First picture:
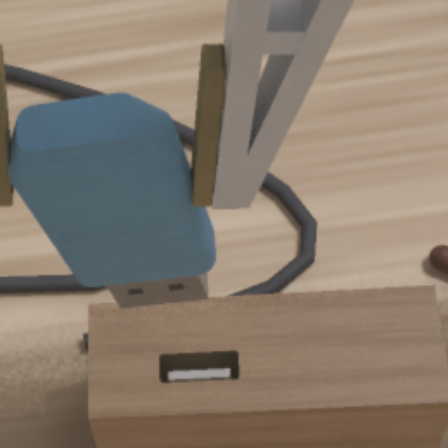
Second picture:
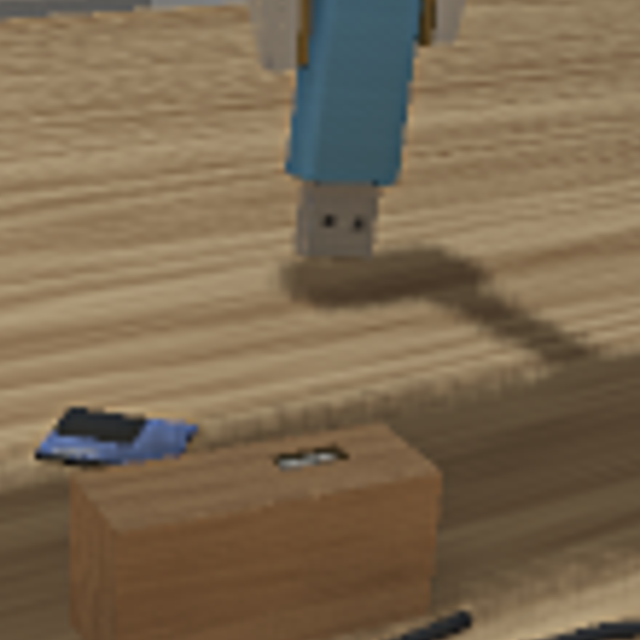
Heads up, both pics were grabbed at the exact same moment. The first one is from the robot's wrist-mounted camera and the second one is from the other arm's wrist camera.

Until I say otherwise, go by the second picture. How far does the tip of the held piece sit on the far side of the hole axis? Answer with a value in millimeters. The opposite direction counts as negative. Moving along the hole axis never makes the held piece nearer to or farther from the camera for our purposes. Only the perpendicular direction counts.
+5.0
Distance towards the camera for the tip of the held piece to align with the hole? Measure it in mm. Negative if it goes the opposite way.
+5.0
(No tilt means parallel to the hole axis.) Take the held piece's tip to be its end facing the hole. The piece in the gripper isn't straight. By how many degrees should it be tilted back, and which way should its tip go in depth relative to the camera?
10°, tip away from the camera
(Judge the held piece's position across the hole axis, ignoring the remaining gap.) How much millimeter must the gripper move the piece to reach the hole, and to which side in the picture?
1.2 mm to the left
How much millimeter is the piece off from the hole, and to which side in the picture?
1.2 mm to the right
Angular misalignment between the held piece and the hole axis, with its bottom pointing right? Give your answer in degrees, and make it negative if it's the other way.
-3
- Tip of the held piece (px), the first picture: (163, 288)
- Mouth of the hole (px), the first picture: (199, 366)
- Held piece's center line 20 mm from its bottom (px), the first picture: (131, 228)
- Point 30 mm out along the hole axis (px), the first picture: (189, 272)
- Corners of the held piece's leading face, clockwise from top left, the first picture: (118, 278), (207, 268), (209, 299), (120, 309)
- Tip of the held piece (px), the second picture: (332, 255)
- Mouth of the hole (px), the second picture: (310, 457)
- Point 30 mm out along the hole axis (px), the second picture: (322, 282)
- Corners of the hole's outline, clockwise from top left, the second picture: (268, 457), (336, 445), (351, 458), (282, 470)
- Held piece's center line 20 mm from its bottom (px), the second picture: (348, 128)
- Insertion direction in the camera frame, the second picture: [-0.08, 0.95, 0.29]
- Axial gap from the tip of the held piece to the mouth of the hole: 32.7 mm
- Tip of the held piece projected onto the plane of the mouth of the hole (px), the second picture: (318, 444)
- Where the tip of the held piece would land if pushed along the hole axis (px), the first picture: (177, 389)
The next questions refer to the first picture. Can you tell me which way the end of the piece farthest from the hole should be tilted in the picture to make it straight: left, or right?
Right
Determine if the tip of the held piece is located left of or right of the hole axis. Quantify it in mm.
Left, 3.8 mm
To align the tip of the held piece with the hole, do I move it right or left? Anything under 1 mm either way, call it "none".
Right
